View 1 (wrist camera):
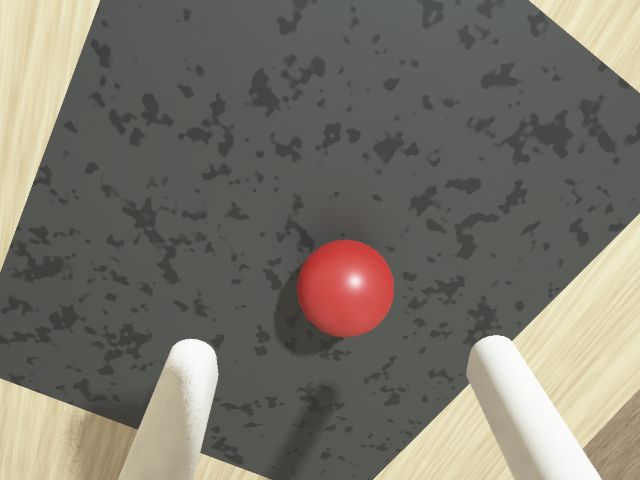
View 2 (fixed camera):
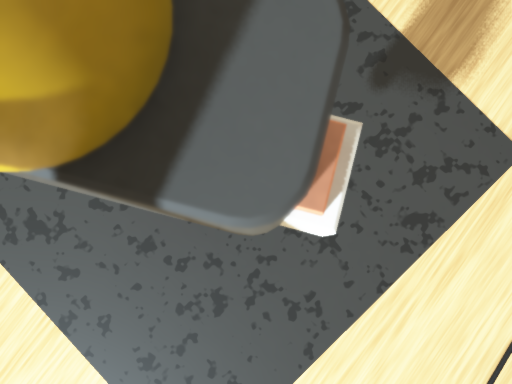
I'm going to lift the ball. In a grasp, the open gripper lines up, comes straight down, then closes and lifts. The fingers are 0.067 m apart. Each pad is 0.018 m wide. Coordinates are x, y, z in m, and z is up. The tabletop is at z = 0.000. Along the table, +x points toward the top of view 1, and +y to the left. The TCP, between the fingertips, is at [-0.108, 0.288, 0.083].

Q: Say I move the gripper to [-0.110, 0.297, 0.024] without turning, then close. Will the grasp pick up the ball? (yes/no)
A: no
